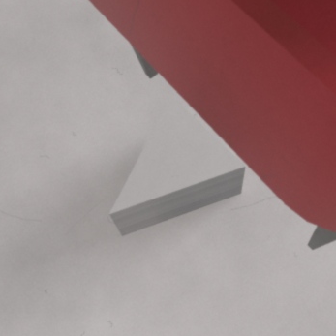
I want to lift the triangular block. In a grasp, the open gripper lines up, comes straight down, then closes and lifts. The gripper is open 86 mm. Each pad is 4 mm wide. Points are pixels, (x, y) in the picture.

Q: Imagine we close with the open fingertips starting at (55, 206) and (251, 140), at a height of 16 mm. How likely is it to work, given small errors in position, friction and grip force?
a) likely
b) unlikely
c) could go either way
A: c
